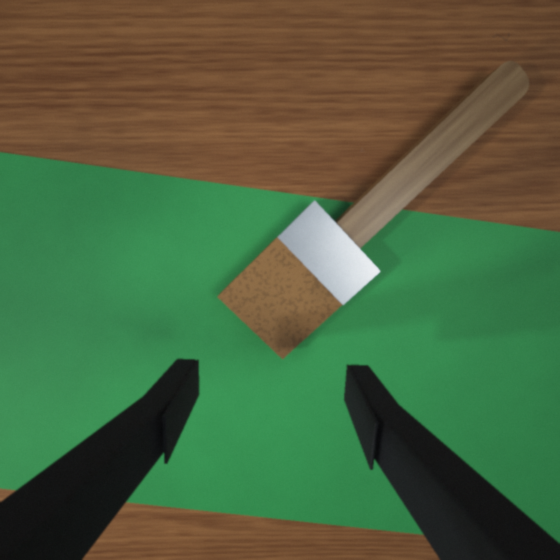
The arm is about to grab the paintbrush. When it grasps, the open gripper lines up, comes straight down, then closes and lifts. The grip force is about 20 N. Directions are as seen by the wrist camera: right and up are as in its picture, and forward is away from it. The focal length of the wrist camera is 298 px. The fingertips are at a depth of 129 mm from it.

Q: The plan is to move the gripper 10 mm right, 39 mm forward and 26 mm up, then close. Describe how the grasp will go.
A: A finger hits the paintbrush on the way in.
